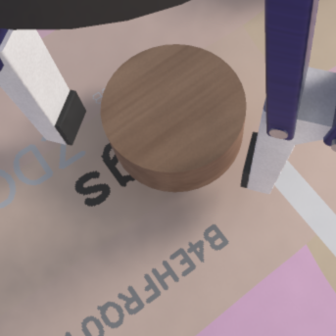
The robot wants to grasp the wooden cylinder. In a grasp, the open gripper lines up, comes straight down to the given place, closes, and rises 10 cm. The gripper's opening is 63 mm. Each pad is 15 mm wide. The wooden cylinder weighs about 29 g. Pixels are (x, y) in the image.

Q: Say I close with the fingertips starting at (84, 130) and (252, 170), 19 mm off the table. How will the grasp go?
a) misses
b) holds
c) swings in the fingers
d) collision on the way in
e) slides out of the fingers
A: b
